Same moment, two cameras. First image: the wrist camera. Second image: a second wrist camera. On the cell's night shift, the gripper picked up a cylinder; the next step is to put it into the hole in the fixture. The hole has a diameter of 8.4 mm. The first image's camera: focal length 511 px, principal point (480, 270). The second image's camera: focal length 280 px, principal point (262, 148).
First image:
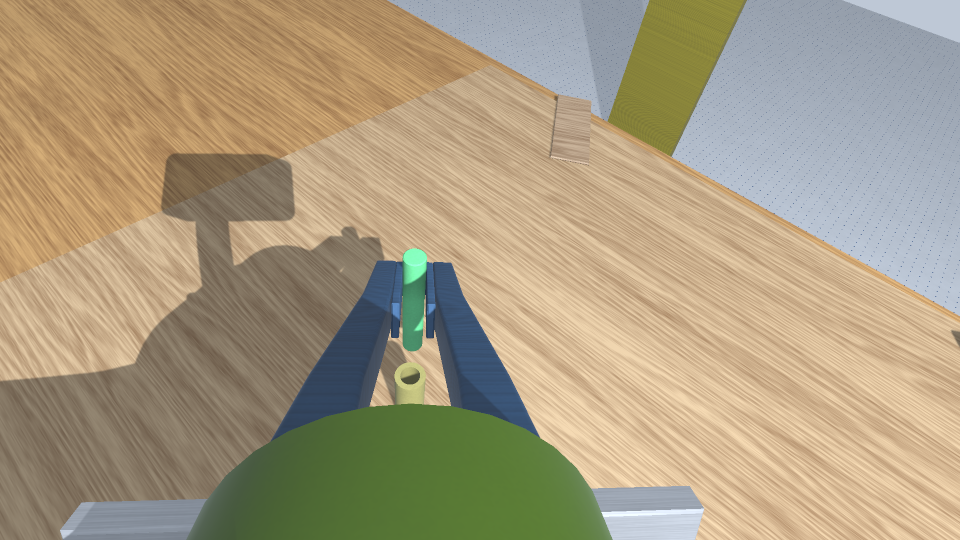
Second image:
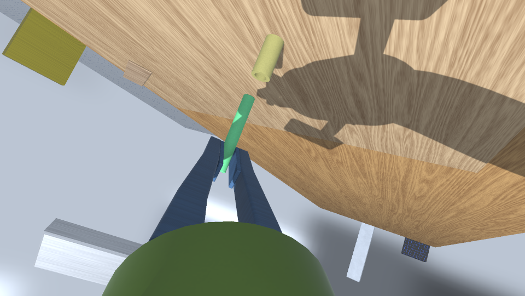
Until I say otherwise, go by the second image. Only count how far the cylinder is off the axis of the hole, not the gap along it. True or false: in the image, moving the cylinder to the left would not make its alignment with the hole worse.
False
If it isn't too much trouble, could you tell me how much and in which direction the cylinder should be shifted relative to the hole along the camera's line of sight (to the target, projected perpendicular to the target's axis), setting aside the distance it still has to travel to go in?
8 mm toward the camera
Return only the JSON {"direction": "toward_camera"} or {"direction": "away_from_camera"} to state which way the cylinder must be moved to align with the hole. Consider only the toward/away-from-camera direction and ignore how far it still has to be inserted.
{"direction": "toward_camera"}
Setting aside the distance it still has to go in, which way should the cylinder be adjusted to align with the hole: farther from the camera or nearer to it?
Nearer
